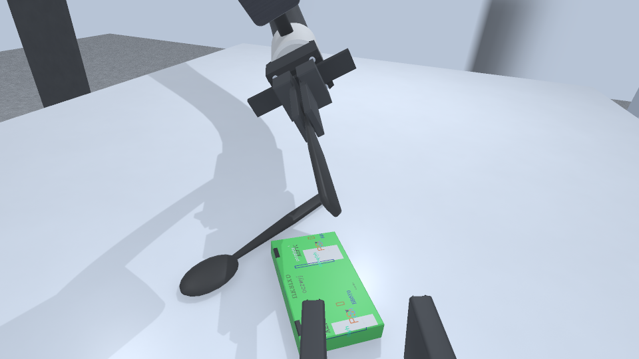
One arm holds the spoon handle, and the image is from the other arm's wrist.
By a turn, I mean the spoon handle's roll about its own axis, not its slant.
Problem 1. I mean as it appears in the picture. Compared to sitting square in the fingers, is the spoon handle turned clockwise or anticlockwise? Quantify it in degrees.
anticlockwise, 15°
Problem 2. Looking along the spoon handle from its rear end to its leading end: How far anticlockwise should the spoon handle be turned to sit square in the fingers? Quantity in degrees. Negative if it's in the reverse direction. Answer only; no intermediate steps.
15
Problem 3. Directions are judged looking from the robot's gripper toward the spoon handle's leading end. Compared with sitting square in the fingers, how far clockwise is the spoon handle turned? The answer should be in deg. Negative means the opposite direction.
15
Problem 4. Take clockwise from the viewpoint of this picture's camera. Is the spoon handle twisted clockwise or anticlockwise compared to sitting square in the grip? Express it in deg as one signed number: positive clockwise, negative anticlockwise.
-15
